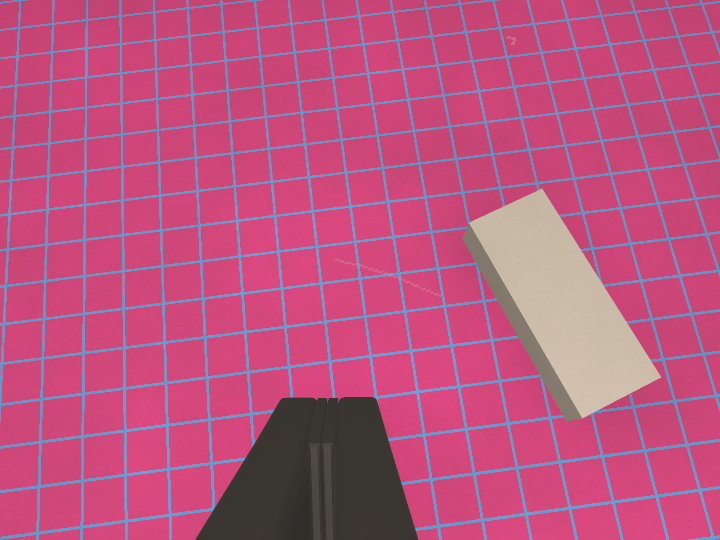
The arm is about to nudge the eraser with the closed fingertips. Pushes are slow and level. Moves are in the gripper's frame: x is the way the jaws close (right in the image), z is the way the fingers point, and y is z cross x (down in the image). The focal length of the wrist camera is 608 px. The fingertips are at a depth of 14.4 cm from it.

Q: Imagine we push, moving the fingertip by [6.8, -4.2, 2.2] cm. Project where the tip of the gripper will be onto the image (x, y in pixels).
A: [591, 251]

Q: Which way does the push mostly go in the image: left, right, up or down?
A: right

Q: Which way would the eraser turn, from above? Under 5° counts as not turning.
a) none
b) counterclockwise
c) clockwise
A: c
